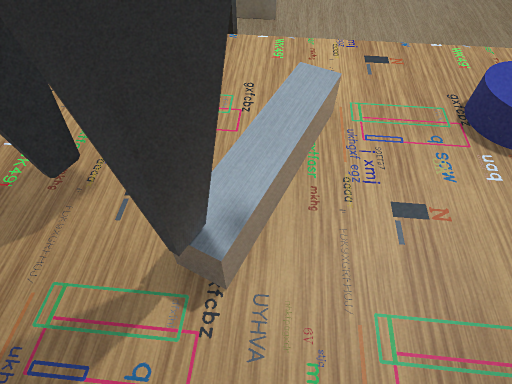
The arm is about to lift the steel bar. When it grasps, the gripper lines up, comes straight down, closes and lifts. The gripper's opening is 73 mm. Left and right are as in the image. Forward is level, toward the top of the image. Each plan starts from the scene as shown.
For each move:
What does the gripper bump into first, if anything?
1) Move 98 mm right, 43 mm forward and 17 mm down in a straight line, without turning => The steel bar
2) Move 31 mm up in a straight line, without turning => Nothing
